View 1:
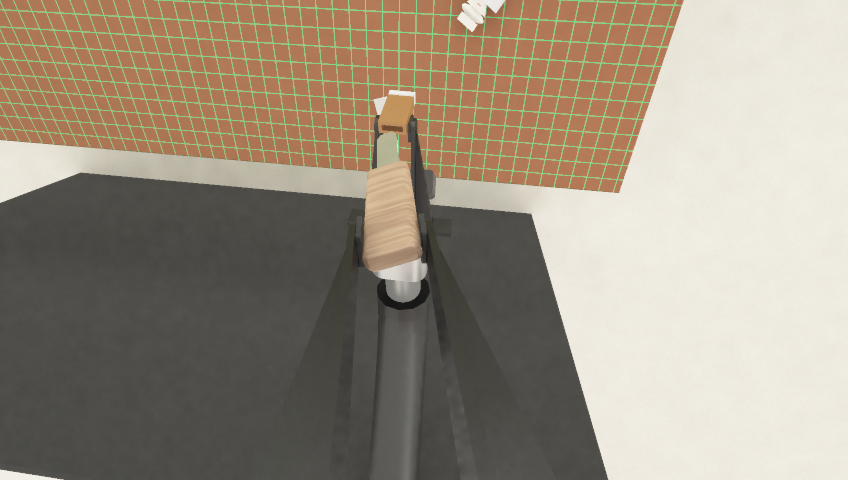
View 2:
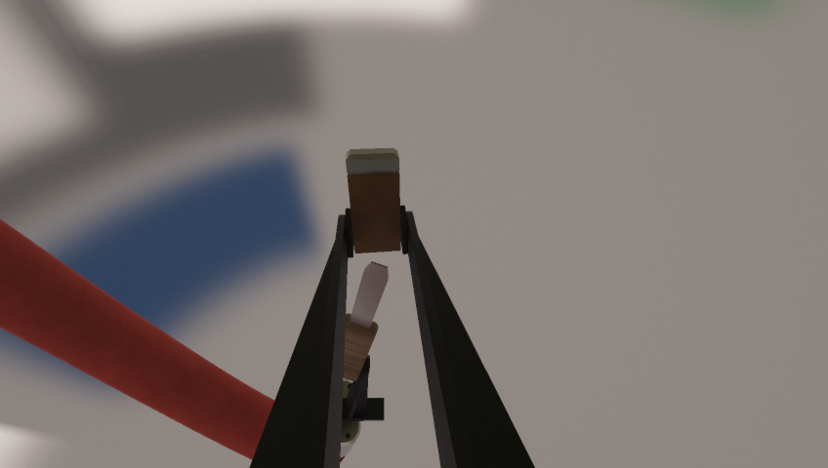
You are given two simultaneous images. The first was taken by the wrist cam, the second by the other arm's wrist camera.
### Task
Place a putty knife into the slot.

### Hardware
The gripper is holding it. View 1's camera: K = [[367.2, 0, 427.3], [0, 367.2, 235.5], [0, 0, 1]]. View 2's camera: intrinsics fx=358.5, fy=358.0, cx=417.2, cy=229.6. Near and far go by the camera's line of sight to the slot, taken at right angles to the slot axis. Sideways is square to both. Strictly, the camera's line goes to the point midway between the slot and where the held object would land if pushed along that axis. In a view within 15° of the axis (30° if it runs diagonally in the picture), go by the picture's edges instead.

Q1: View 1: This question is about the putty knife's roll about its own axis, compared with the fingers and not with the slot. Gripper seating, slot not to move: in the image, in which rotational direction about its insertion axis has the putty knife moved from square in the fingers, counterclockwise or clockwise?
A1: Counterclockwise
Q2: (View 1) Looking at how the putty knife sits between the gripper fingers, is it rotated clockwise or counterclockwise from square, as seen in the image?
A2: Counterclockwise
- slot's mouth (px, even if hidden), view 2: (377, 246)
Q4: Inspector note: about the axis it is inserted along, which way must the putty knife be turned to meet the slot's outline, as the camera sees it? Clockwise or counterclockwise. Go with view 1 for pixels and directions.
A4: clockwise
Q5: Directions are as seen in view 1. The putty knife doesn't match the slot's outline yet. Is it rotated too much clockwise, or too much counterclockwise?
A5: It's rotated too much counterclockwise.
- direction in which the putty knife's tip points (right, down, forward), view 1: [-0.11, -0.58, 0.81]
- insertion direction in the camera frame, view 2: [0.01, -0.85, -0.53]
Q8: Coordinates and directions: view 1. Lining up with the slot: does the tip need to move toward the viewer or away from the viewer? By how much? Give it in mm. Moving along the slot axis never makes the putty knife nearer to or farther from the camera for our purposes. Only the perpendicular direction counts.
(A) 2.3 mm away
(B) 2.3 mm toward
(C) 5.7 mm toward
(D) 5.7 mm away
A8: D
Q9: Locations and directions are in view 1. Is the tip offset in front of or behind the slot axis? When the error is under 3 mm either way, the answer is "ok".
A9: in front
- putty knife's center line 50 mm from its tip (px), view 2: (362, 314)
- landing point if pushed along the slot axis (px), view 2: (378, 238)
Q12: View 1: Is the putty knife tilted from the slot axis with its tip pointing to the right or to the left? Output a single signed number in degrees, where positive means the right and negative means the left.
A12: -7
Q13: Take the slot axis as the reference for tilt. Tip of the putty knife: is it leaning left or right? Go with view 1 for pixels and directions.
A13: Left.
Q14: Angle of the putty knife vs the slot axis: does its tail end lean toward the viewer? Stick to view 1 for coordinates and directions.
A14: yes
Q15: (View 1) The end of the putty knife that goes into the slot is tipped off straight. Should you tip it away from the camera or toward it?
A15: toward
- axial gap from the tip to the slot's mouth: 15.5 mm
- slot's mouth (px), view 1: (392, 128)
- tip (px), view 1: (386, 133)
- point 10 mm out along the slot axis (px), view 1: (389, 136)
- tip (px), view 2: (379, 264)
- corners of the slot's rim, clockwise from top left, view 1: (381, 124), (402, 126), (402, 132), (381, 130)
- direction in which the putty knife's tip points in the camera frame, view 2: [0.27, -0.67, -0.69]
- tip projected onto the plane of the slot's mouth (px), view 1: (391, 121)
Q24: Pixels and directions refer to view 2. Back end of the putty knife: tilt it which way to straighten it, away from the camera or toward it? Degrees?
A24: Toward the camera, 16°
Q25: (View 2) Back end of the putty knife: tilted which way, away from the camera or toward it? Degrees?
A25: Away from the camera, 16°
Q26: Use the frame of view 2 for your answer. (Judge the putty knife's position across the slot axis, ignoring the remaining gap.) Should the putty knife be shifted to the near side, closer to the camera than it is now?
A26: Yes
